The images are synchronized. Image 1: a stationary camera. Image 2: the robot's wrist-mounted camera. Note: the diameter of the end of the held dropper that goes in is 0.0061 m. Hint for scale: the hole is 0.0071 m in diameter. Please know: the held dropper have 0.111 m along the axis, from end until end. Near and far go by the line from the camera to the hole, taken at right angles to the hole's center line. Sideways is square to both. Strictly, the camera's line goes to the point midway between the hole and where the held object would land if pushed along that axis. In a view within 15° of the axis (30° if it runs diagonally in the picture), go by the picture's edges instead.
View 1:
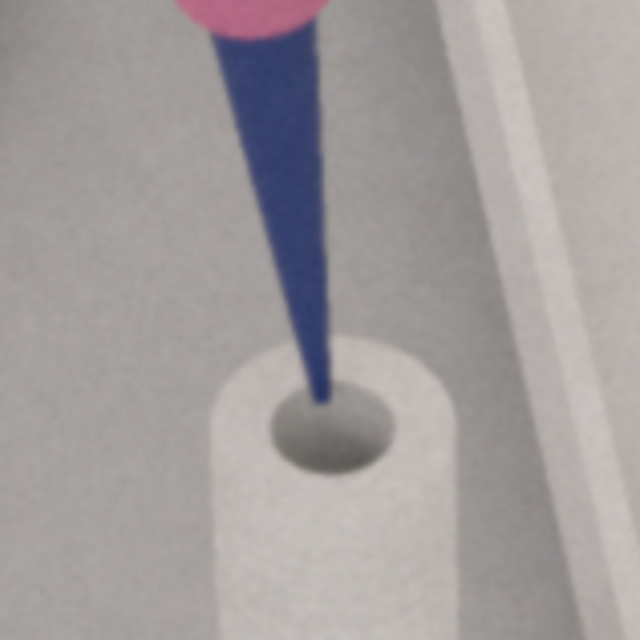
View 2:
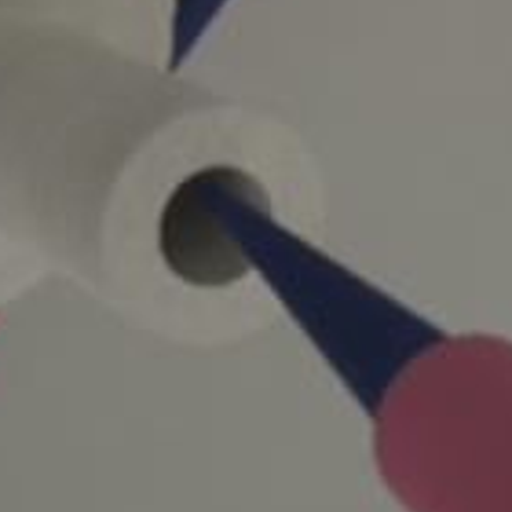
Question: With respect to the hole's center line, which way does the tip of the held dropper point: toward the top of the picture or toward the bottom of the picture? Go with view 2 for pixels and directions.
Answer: up
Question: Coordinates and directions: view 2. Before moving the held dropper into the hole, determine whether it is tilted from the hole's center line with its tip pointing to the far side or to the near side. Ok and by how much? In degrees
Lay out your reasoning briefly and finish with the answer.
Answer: Tip at [209, 191]
30 mm back along its center line: [410, 377]
If it were straight, that would be at [455, 321]
The difference has a component of 11.7 px to the near side
At about 17.68 px/mm, that's 11.7 / 17.68 = 0.7 mm
Its back end leans asin(0.7 / 30) = 1° that way, so its tip points to the far side
=> far side, 1 degree
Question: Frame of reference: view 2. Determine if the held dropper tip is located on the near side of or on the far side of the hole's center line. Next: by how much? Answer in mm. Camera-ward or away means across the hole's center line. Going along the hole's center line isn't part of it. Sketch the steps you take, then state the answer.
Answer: View 2: tip at [209, 191], hole at [216, 226]
View 1: tip at [322, 397], hole at [332, 428]
Let g be the gap along the axis, d the offset away from view 2's camera, and s the offset downward in view 2
s ≈ -1.5 mm
In view 2 it looks -1.3 mm out along the axis: 0.45 g + 0.89 d + 0.01 s = -1.3
In view 1 it looks 1.7 mm out along the axis: 0.66 g - 0.39 d - 0.64 s = 1.7
Solving: g = 0.2 mm, d = -1.5 mm
=> near side, 1.5 mm
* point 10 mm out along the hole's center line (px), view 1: [329, 306]
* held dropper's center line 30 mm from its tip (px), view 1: [267, 51]
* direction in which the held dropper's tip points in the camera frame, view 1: [0.05, 0.54, 0.84]
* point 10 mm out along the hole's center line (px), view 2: [289, 267]
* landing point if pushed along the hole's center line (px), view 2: [208, 190]
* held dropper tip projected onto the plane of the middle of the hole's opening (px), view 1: [322, 399]
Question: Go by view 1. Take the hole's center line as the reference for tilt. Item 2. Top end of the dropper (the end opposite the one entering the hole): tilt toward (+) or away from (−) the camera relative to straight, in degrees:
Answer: 5°
